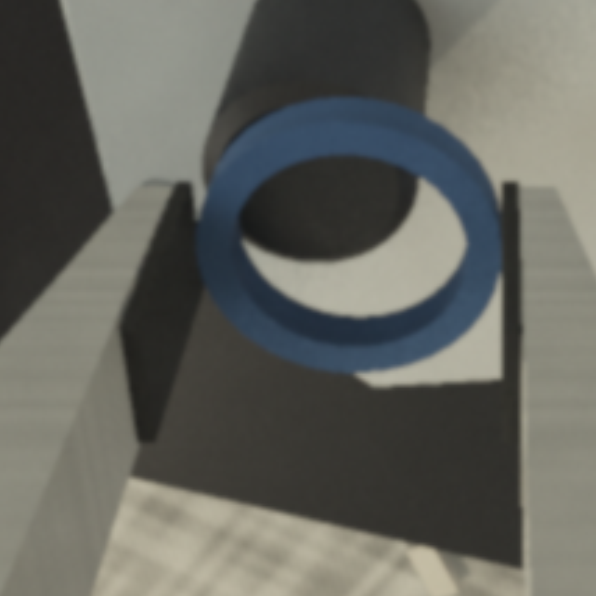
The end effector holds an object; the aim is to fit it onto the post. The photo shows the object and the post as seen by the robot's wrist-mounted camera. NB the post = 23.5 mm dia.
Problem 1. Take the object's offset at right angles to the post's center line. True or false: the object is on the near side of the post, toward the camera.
False
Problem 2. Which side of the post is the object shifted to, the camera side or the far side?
The far side, 3.9 mm.
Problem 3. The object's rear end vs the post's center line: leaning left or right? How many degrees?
0°
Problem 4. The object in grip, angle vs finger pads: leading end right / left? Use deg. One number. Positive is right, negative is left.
0
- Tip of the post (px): [308, 185]
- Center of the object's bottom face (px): [354, 225]
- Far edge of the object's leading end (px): [331, 338]
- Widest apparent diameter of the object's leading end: 297 px
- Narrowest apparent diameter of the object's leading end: 243 px
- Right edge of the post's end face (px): [398, 201]
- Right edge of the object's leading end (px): [498, 250]
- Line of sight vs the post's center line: 34°
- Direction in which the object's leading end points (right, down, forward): [0.00, -0.50, 0.87]
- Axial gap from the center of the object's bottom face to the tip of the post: 0.02 cm
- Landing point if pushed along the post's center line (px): [354, 224]
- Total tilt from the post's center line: 0°
